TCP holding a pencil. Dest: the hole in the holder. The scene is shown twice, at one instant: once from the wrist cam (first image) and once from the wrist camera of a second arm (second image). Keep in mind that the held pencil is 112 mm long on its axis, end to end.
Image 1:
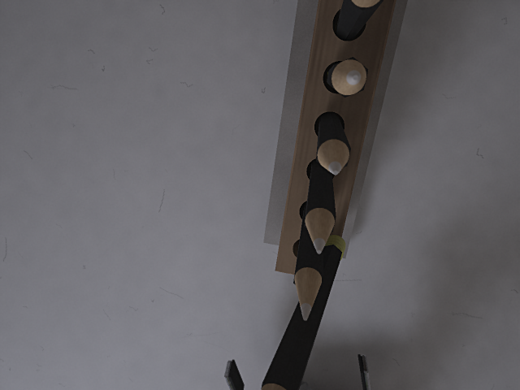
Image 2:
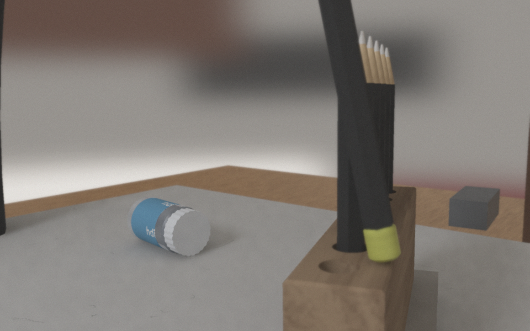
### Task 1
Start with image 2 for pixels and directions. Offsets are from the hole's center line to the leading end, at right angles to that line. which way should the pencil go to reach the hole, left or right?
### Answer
left

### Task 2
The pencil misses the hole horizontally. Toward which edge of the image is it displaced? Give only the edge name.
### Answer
right

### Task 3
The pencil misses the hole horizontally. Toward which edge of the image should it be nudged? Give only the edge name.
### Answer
left

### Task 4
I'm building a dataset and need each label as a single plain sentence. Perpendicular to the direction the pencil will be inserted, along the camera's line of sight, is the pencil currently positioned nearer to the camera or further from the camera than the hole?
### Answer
It is positioned further from the camera.

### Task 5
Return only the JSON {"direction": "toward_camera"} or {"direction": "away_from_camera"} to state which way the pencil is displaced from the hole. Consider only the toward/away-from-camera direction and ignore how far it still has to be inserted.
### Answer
{"direction": "away_from_camera"}

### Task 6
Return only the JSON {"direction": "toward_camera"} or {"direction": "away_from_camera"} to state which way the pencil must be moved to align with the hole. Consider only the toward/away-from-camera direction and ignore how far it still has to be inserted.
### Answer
{"direction": "toward_camera"}

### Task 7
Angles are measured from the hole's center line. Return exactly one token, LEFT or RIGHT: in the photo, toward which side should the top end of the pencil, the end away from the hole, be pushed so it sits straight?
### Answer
RIGHT

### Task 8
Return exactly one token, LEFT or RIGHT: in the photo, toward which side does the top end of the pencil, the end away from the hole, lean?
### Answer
LEFT

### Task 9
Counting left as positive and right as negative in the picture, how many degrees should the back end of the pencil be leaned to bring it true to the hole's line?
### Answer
-11°
